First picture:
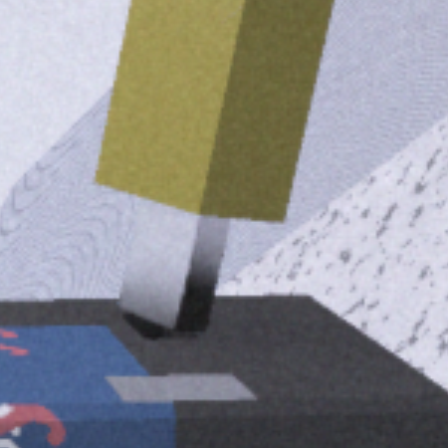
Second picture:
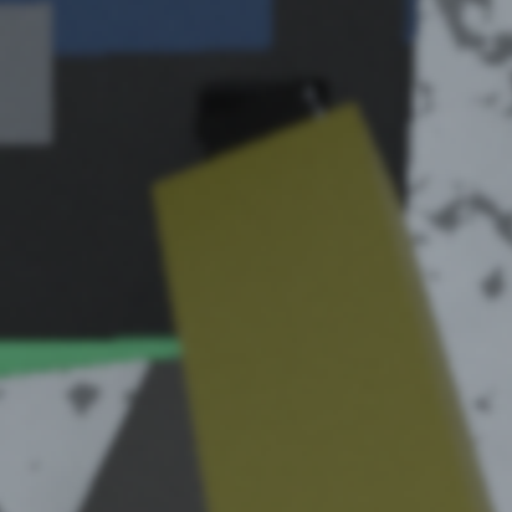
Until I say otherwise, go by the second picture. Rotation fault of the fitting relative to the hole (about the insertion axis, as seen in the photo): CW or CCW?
CCW
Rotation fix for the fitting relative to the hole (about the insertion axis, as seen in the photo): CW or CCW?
CW
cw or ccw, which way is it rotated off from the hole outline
ccw
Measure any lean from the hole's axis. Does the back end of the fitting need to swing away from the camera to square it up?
No
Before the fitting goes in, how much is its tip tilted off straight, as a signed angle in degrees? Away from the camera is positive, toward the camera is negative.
-10°
